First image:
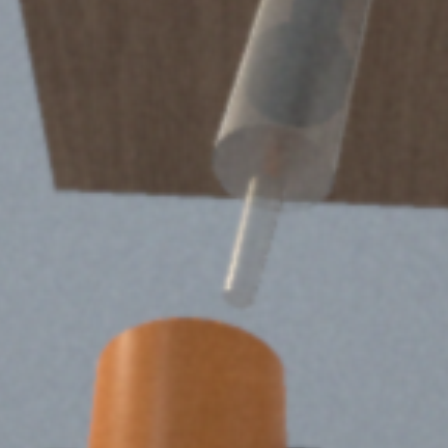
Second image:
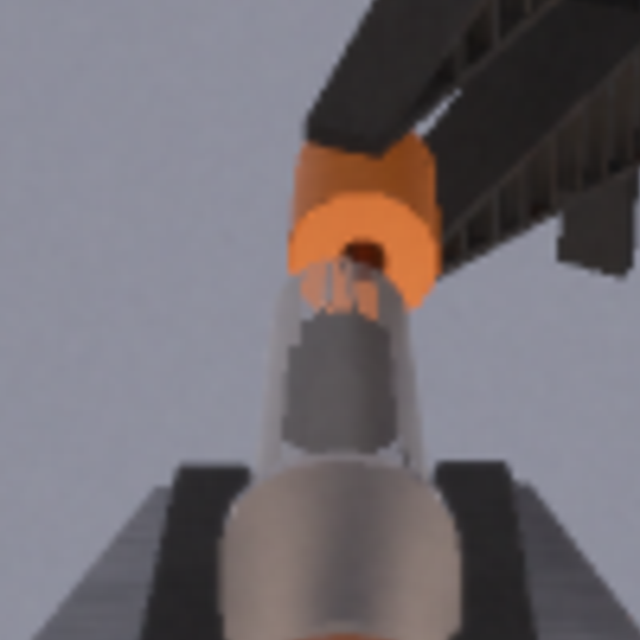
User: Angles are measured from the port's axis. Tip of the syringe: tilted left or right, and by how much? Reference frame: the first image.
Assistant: Left by 12°

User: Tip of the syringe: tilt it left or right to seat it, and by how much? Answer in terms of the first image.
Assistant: Right by 12°

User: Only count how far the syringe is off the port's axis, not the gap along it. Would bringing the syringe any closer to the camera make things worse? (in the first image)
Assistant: No

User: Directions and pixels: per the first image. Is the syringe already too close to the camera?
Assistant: No

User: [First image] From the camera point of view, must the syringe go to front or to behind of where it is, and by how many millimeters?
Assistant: To front, 2.7 mm

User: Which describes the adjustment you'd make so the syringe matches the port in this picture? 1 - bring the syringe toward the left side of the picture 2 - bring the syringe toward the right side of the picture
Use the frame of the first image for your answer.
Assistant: 1

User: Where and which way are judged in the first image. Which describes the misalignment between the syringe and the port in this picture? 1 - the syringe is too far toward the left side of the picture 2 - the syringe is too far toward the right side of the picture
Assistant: 2
